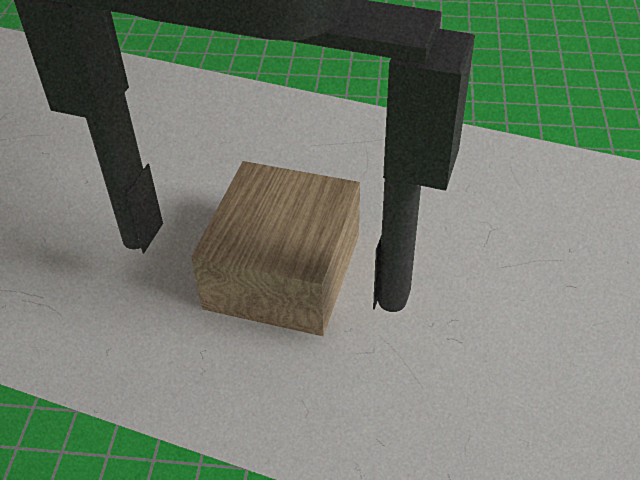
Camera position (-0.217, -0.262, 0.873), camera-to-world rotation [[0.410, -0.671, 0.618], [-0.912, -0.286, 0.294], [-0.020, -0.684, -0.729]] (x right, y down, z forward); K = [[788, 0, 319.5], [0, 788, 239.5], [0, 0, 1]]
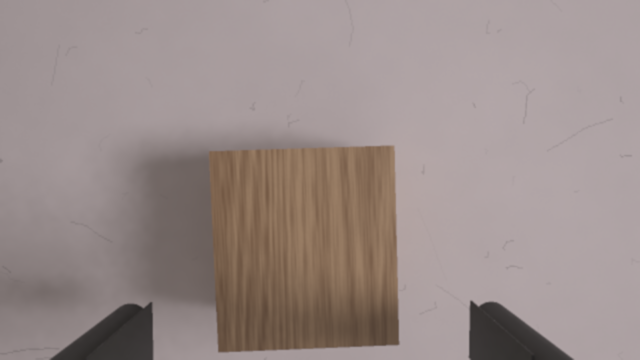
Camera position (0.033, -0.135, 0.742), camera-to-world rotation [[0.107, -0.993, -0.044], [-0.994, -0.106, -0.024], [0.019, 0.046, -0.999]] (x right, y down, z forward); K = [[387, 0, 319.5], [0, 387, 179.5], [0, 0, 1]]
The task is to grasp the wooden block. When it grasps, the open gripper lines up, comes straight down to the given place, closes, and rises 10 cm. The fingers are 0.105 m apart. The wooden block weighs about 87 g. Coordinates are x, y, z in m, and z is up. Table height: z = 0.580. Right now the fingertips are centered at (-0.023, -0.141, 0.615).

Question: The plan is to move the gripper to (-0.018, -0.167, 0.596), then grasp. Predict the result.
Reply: A finger hits the wooden block on the way in.

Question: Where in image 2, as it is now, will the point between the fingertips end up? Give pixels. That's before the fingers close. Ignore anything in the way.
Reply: (379, 303)

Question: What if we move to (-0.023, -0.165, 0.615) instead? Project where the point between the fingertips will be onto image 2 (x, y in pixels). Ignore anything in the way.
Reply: (382, 336)

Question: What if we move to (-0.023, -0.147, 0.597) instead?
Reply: (328, 310)

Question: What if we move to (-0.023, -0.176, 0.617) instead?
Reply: (416, 341)
